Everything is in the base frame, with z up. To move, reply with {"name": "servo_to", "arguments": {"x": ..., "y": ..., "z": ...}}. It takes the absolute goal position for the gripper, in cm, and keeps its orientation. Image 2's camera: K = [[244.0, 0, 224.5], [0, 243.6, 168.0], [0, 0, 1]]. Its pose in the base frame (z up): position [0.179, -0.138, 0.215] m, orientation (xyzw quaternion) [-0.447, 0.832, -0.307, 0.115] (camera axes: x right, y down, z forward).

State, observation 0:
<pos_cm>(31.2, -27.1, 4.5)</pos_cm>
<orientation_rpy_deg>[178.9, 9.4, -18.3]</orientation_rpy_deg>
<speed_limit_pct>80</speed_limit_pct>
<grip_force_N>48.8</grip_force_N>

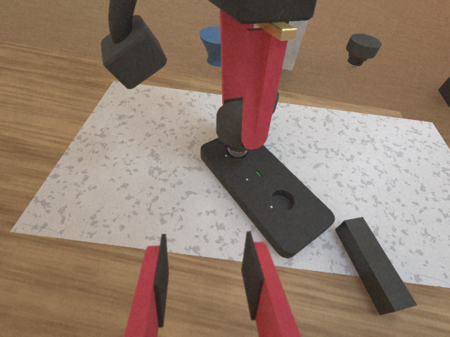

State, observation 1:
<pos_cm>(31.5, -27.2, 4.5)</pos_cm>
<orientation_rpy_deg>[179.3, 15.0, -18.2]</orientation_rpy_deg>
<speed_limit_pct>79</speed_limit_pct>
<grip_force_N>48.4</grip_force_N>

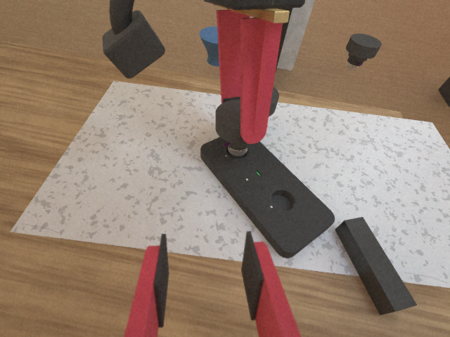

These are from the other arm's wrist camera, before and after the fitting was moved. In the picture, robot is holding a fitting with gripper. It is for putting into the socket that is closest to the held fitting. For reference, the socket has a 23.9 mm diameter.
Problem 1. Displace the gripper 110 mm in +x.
{"name": "servo_to", "arguments": {"x": 42.5, "y": -27.2, "z": 4.5}}
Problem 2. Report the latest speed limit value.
79%
